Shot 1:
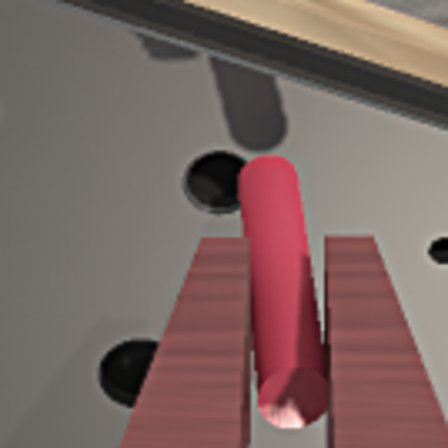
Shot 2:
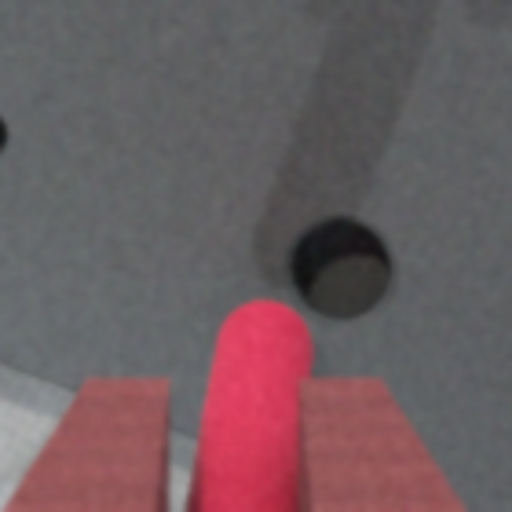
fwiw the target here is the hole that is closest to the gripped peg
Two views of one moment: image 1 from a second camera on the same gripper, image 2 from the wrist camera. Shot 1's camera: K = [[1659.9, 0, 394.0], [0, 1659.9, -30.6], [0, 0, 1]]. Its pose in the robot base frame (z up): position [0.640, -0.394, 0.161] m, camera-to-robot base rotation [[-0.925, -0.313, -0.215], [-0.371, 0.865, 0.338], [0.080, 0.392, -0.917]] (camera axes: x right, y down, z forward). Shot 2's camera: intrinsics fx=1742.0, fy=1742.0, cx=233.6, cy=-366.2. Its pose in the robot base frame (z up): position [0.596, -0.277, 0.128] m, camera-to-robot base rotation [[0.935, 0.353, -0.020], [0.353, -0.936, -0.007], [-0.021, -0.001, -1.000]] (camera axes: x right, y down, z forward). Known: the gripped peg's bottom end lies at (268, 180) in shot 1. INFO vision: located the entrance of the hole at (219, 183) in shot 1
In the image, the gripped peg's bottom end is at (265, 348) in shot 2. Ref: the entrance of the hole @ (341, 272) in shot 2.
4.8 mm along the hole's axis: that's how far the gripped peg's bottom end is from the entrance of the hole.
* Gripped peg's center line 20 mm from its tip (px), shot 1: (282, 300)
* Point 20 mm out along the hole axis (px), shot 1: (215, 298)
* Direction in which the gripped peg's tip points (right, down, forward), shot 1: [-0.13, -0.39, 0.91]
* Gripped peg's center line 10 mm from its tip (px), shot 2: (255, 422)
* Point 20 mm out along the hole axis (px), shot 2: (357, 413)
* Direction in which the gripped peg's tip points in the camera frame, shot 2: [0.07, 0.00, 1.00]
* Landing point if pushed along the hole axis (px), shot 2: (265, 317)
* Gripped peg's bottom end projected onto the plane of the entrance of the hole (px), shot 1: (267, 156)
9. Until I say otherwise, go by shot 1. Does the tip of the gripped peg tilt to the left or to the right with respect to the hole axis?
Left
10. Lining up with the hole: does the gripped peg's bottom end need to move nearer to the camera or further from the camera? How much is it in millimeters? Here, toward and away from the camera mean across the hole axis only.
3.0 mm further
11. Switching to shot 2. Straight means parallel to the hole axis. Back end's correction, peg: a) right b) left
a
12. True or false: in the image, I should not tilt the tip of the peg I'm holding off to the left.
False
